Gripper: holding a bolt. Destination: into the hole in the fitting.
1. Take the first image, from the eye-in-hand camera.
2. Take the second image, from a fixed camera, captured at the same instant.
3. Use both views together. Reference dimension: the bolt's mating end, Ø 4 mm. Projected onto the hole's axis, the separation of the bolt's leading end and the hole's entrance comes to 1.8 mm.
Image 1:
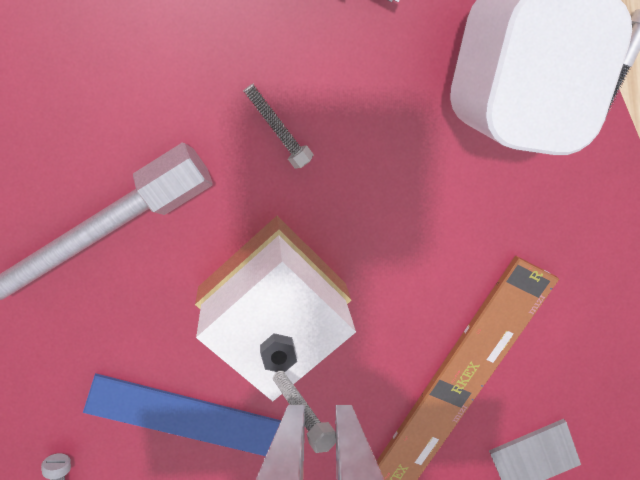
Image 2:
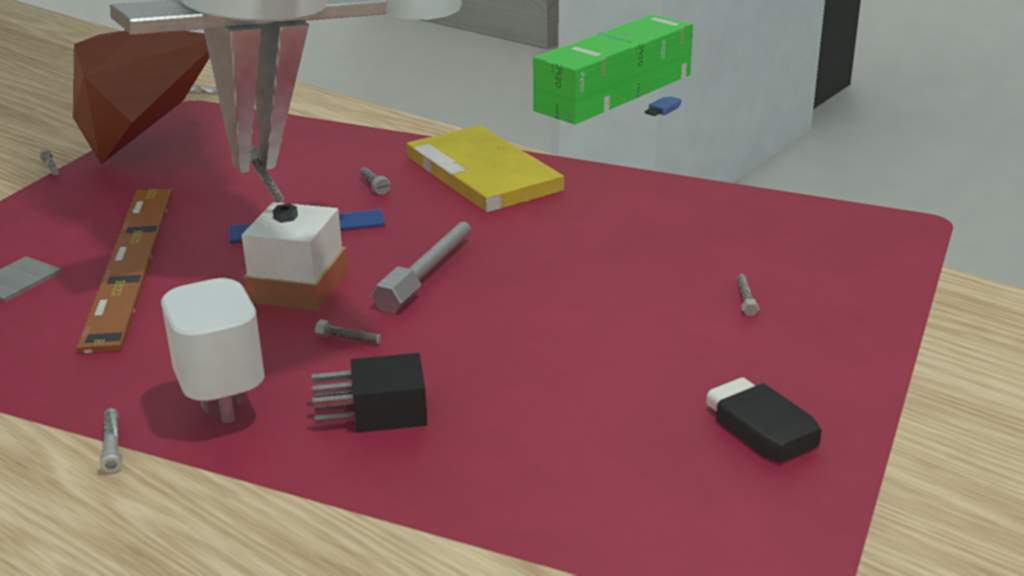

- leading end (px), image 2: x=280, y=200
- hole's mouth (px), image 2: x=284, y=208
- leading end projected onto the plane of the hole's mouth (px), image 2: x=280, y=204
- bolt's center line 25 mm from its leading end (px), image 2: x=252, y=155
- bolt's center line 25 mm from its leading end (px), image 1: x=320, y=435
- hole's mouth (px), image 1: x=278, y=357
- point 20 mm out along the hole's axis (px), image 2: x=279, y=166

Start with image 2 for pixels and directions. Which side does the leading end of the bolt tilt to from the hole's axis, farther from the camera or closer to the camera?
farther

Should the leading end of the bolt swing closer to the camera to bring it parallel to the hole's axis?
yes

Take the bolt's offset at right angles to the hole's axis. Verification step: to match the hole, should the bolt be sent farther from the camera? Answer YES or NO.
NO

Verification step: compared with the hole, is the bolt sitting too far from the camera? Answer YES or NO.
YES
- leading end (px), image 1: x=278, y=376
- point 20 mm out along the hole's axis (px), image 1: x=282, y=400

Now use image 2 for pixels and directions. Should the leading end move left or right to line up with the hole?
right

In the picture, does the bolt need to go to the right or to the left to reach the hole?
It needs to go to the right.
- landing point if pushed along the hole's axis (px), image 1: x=278, y=372
